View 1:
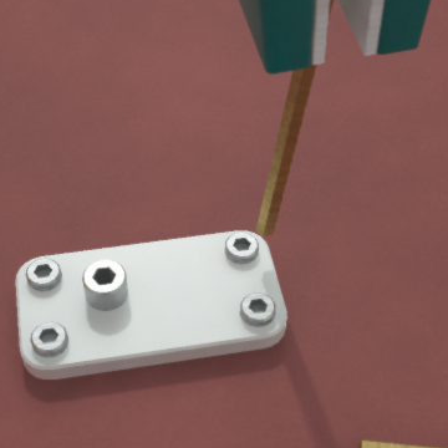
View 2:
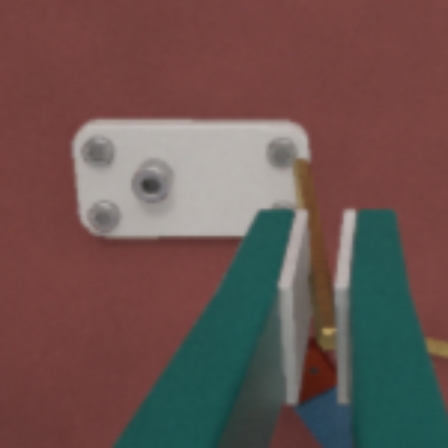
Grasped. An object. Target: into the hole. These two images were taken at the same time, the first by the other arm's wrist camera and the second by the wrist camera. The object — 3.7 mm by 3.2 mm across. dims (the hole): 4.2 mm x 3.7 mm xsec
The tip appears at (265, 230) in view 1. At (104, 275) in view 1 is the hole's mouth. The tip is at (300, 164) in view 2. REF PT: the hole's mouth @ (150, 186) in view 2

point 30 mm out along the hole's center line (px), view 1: (87, 158)
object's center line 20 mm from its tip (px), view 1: (283, 153)
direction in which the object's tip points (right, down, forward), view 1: [-0.11, 0.60, 0.79]
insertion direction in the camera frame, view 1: [-0.01, 0.58, 0.81]
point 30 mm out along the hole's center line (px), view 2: (119, 251)
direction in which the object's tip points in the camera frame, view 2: [-0.16, -0.36, 0.92]
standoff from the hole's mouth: 0.6 mm
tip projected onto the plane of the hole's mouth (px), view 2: (301, 163)
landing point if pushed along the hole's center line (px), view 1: (264, 232)
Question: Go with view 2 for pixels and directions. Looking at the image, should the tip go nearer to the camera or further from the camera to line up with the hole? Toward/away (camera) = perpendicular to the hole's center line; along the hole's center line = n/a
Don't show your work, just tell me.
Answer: further
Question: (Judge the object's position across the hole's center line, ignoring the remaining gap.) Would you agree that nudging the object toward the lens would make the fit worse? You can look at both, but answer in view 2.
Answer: Yes
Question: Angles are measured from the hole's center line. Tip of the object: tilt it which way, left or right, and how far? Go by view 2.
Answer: 5° to the right
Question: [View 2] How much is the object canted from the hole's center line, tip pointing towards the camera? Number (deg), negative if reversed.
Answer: -2
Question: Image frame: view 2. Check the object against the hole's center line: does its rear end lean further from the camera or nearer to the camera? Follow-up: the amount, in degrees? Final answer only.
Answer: 2° nearer
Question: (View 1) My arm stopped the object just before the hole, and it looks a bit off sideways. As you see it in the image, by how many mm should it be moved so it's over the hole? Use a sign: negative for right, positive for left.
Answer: +29.8 mm
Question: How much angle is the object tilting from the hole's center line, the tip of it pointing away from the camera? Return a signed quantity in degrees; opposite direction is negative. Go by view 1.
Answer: -1
